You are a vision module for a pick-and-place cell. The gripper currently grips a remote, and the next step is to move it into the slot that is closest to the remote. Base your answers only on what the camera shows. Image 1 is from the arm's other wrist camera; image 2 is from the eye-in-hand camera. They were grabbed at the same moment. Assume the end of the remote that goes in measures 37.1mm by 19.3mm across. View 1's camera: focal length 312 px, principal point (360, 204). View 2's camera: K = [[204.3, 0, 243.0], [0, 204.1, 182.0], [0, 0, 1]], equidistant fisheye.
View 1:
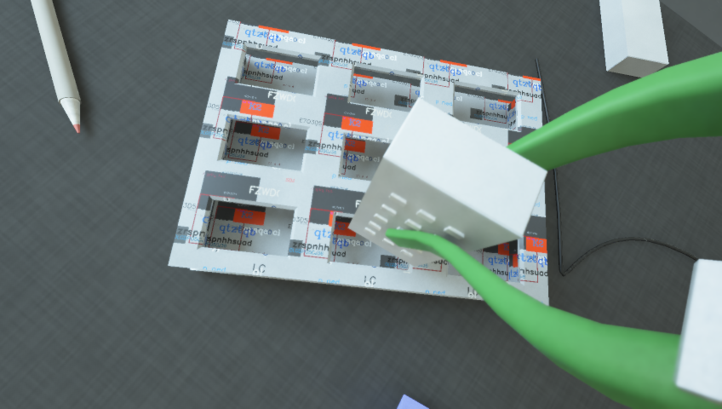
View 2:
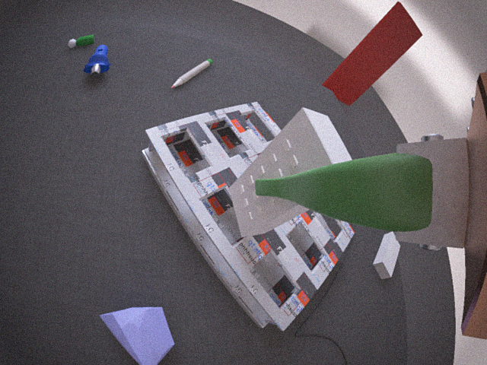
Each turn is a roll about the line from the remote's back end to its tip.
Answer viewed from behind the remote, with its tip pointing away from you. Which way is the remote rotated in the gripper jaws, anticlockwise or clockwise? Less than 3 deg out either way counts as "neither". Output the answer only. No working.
neither
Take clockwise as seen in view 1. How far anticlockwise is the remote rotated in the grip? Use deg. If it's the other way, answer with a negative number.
0
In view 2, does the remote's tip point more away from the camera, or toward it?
away
